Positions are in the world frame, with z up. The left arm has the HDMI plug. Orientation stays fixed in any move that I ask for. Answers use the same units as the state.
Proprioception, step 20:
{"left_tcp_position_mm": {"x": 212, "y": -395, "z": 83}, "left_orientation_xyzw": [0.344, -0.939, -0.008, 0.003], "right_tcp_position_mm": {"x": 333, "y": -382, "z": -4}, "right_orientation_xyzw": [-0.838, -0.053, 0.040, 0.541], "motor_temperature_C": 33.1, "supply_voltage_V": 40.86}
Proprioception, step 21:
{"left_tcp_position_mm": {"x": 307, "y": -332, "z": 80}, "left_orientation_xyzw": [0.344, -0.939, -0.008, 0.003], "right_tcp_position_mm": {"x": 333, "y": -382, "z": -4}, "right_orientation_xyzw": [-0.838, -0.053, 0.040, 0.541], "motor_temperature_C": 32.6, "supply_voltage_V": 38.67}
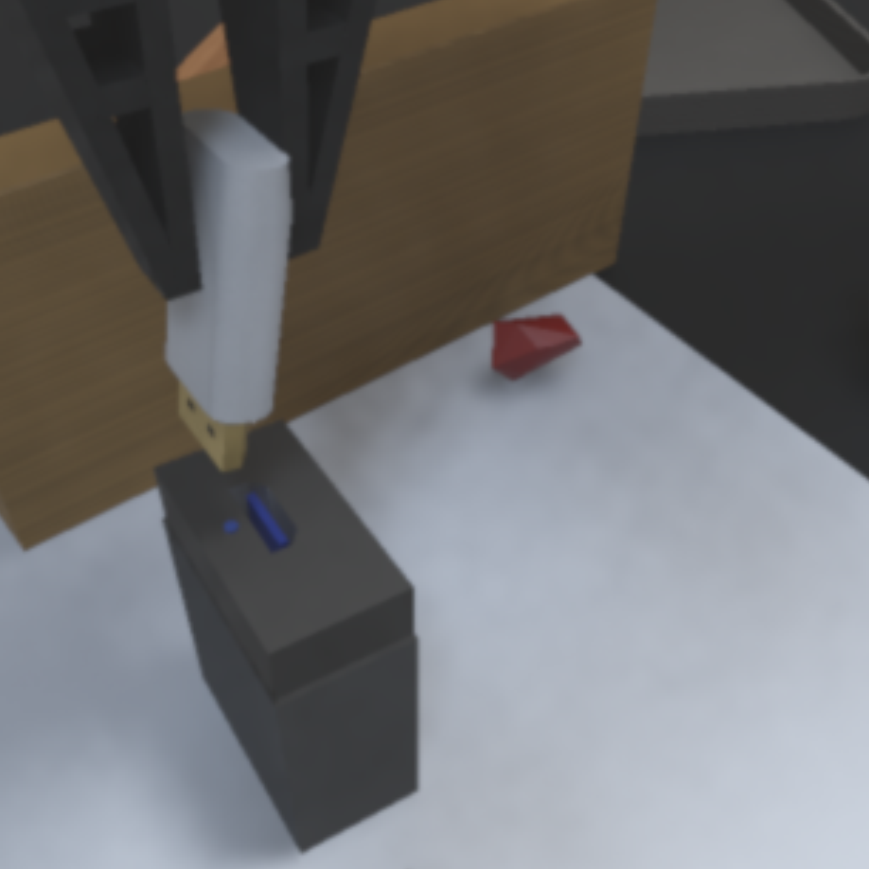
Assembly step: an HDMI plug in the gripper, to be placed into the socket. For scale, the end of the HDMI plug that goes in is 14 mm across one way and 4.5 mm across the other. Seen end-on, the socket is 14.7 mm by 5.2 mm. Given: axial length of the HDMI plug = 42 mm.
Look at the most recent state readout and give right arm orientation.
[-0.838, -0.053, 0.040, 0.541]
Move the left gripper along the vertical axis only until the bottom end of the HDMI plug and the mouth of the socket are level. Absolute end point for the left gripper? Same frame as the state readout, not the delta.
{"x": 307, "y": -332, "z": 69}
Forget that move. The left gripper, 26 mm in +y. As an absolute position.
{"x": 307, "y": -306, "z": 80}
